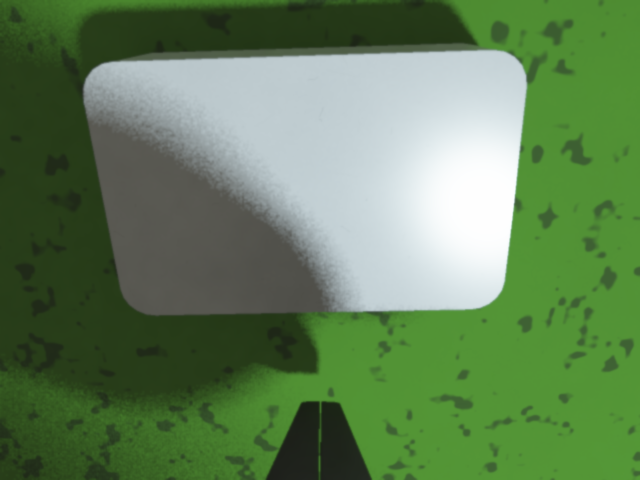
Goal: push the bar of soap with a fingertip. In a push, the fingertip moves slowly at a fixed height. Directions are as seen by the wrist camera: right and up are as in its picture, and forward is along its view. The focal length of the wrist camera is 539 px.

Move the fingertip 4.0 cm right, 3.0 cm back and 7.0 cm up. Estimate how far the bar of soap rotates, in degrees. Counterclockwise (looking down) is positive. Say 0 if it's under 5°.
37

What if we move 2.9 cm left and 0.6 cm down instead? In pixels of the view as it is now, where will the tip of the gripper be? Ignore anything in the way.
(219, 433)

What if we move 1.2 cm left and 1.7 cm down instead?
(276, 472)
